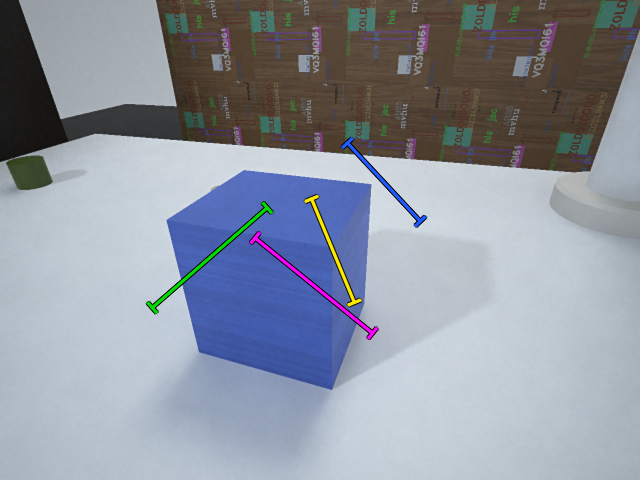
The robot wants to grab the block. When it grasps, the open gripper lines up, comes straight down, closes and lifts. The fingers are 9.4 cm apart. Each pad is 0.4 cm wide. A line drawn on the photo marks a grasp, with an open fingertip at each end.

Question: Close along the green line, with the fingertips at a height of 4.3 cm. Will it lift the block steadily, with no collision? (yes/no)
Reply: yes

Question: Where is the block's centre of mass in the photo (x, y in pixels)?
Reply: [283, 269]
